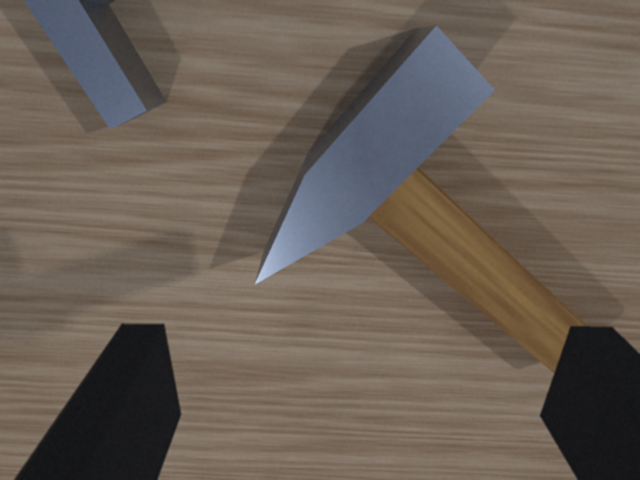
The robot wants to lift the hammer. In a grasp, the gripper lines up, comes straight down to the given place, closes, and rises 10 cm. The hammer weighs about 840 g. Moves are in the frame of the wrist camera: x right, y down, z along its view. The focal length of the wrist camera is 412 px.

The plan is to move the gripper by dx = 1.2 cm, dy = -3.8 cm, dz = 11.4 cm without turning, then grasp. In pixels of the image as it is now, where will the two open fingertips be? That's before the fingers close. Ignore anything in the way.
(283, 213) and (441, 215)

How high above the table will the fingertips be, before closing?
0.8 cm

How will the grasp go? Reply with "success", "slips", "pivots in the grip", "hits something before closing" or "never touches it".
hits something before closing
